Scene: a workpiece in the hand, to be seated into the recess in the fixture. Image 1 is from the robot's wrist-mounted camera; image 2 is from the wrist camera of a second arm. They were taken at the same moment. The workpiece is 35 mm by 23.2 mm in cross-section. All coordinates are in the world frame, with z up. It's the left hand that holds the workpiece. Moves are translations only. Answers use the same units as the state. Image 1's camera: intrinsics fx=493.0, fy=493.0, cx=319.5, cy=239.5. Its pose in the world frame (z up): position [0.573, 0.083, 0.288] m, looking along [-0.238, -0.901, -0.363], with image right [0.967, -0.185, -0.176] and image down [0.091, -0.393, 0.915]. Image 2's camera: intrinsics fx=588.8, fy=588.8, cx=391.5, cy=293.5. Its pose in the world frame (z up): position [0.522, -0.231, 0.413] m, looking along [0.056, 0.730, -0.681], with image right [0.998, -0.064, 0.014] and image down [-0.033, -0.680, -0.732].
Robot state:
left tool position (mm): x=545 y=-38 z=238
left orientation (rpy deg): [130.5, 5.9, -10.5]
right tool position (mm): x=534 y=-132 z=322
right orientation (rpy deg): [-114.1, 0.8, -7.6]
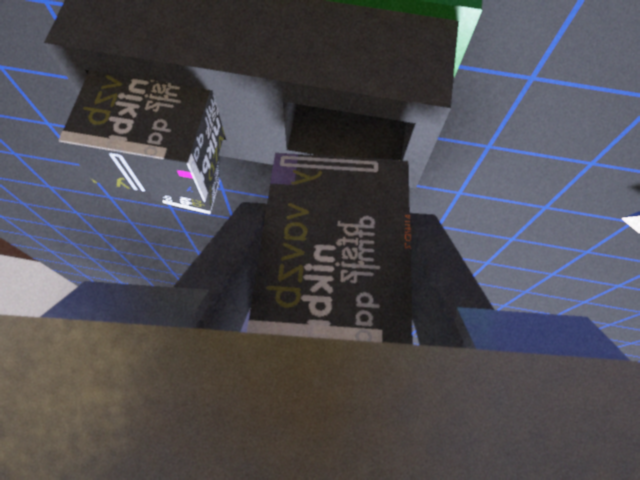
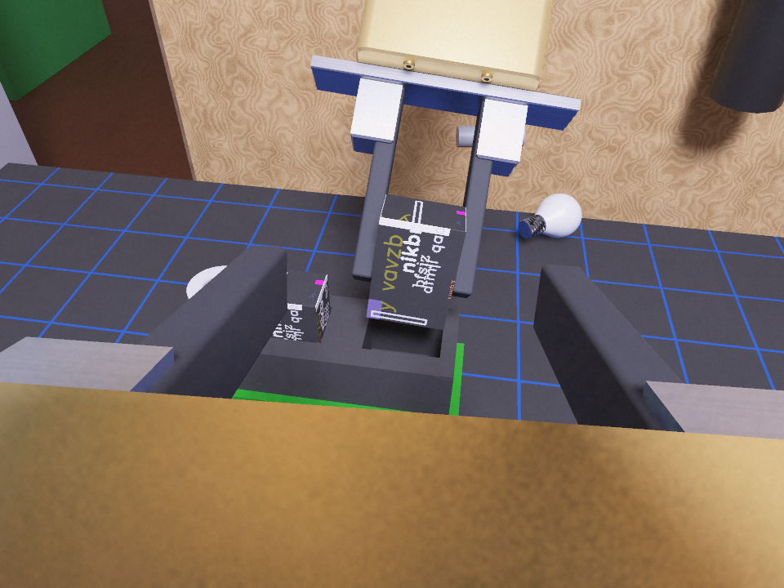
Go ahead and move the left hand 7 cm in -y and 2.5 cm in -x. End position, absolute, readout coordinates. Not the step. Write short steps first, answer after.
Now at x=545 y=-38 z=238
Move by x=-25 y=-70 z=0
x: 545 - 25 = 520
y: -38 - 70 = -108
z: 238 + 0 = 238
So: x=520 y=-108 z=238
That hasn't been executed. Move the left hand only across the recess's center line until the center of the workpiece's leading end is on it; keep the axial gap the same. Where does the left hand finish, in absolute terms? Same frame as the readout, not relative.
x=544 y=-39 z=238
